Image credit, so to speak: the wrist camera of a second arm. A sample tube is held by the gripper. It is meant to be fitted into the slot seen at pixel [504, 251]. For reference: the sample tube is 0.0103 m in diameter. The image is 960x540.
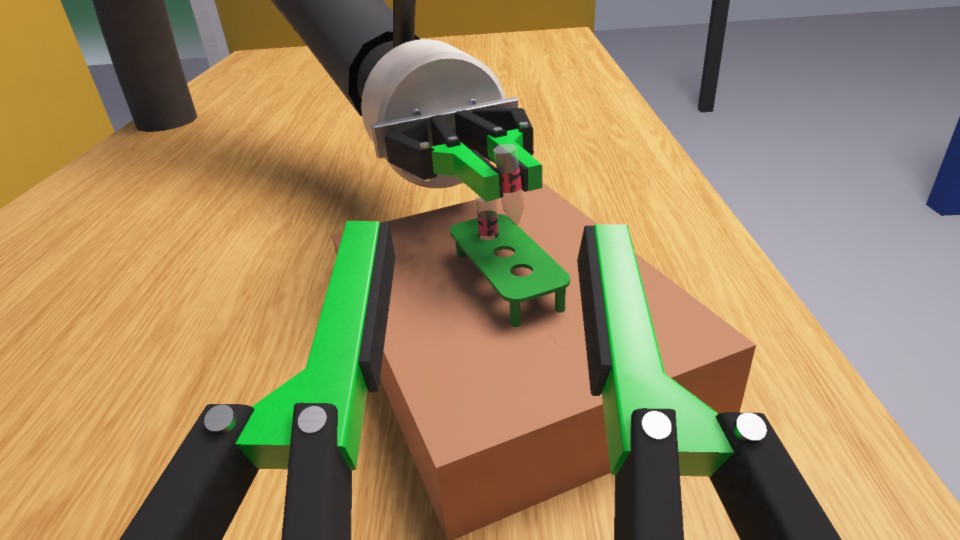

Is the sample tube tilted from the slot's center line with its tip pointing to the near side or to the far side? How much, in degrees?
Far side, 2°
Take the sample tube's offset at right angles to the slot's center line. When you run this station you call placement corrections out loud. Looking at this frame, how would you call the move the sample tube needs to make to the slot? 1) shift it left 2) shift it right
1
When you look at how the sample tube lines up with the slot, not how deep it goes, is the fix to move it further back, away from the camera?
Yes
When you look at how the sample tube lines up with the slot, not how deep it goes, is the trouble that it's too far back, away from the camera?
No
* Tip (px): (516, 223)
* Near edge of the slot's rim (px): (504, 257)
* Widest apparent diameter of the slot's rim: 22 px
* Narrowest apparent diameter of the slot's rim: 11 px
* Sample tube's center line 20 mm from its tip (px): (510, 187)
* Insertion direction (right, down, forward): [0.06, 0.84, 0.54]
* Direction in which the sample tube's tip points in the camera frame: [0.16, 0.81, 0.56]
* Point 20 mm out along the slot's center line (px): (502, 216)
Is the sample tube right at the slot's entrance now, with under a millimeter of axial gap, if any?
No
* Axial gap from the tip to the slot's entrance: 17 mm
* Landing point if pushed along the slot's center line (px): (517, 254)
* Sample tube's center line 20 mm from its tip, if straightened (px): (514, 186)
